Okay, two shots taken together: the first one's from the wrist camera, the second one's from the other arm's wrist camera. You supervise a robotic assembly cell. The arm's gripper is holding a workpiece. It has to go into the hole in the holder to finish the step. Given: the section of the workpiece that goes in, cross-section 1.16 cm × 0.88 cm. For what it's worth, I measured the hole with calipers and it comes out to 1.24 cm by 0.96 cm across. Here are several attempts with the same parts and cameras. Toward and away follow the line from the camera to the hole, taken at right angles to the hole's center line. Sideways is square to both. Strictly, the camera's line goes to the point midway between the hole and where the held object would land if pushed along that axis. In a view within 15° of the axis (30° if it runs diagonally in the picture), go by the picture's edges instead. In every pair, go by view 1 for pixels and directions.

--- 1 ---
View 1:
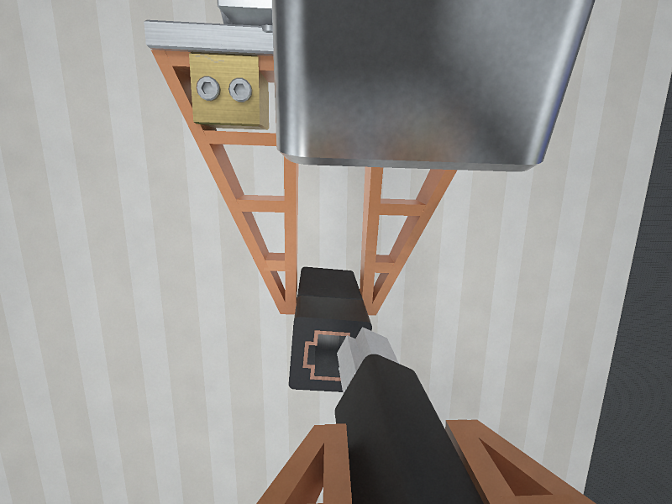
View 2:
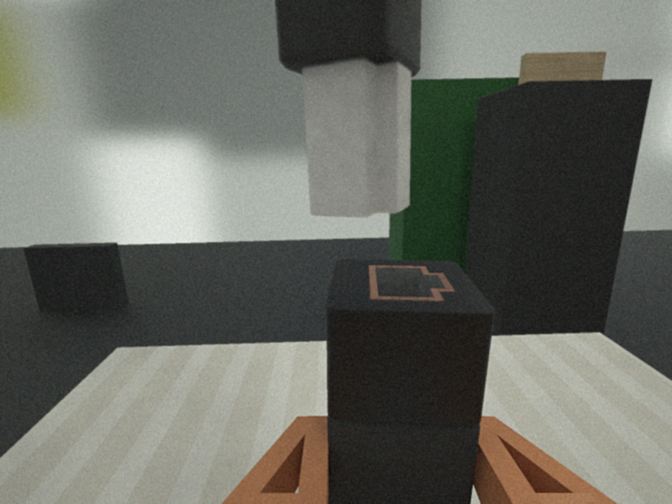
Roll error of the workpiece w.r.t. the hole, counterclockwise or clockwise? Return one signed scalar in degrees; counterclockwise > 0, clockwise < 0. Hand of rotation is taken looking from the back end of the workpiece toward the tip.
-22
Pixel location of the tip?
(362, 352)

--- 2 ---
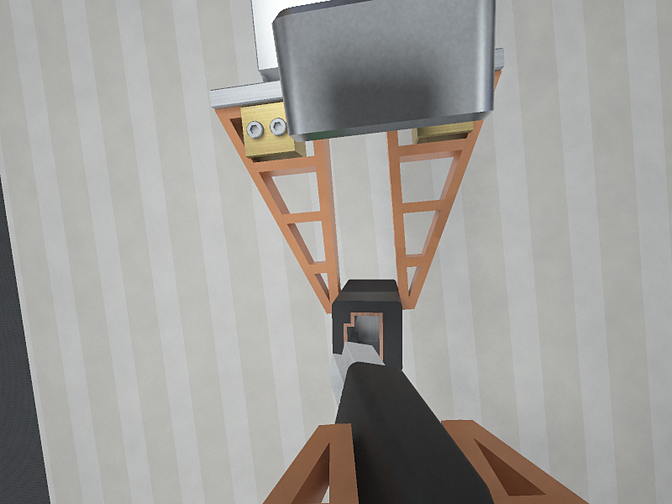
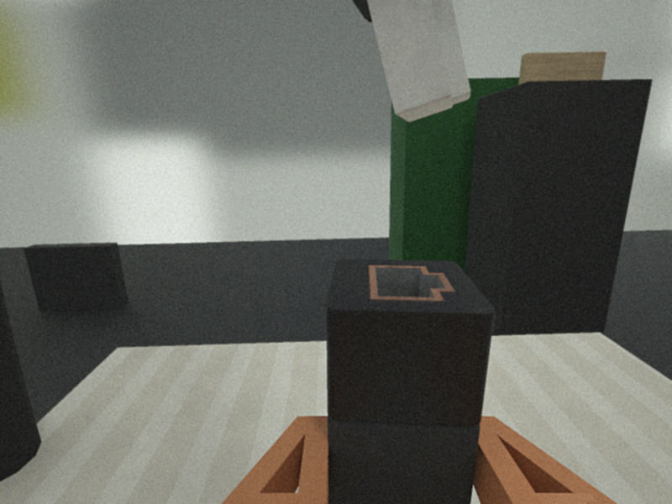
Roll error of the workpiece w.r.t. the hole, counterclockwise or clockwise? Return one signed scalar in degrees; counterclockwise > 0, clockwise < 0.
-14
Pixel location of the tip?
(352, 366)

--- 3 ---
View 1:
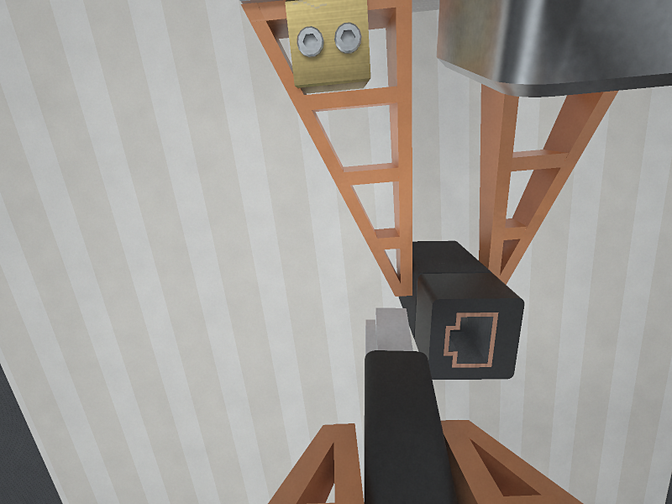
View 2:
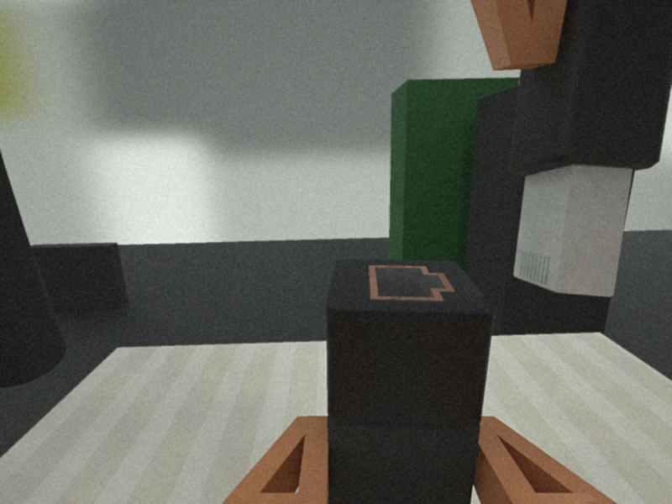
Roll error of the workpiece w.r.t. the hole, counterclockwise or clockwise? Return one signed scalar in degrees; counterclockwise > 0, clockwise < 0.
0
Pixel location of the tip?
(389, 328)

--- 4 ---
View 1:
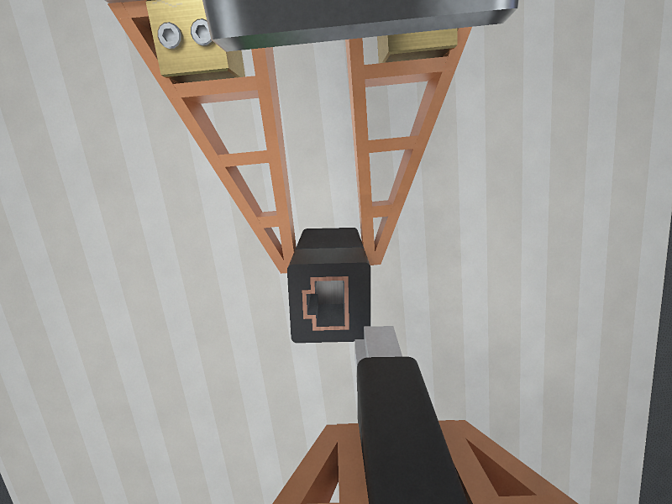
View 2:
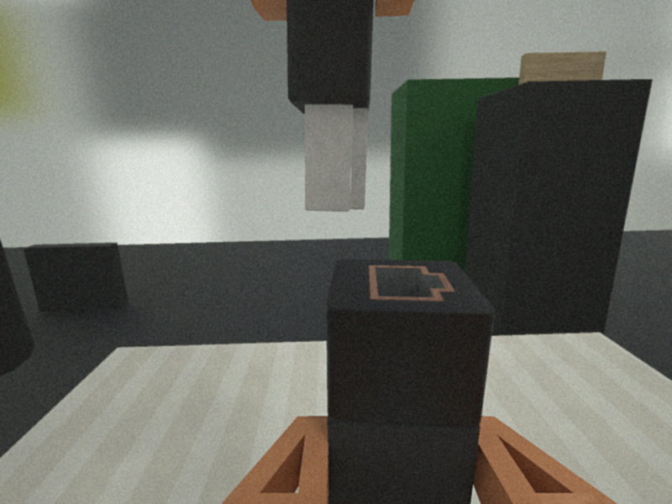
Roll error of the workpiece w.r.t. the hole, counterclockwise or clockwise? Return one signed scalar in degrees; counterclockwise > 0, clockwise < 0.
0
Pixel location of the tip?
(378, 348)

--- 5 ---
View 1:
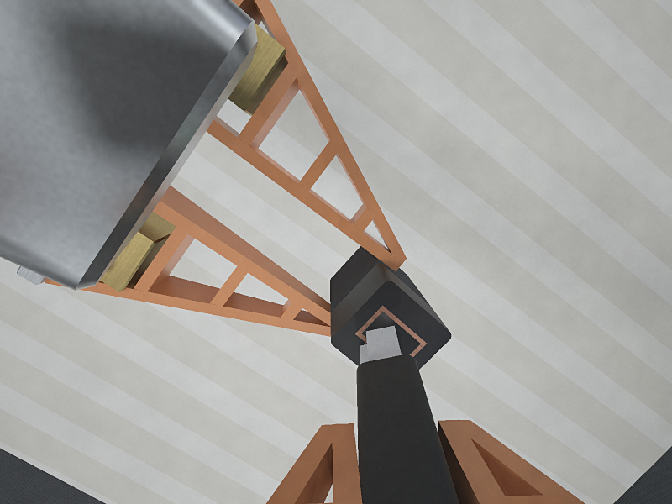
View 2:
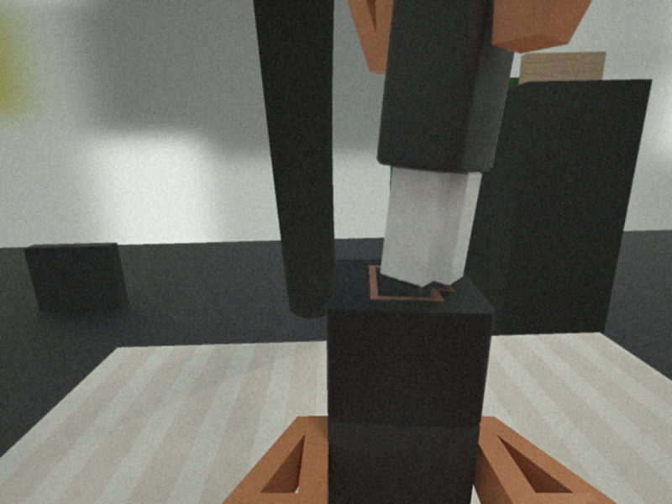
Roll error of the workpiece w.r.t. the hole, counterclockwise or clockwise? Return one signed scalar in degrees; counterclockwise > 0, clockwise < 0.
-34
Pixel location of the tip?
(385, 350)

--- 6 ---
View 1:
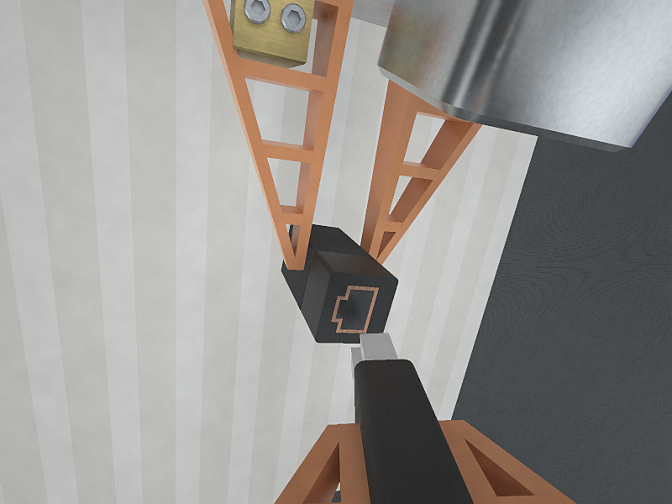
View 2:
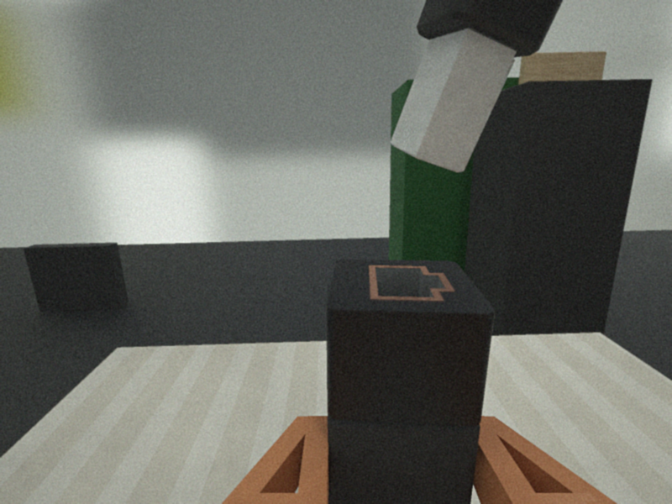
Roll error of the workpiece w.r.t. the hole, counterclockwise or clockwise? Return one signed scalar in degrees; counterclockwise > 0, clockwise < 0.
14
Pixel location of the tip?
(374, 355)
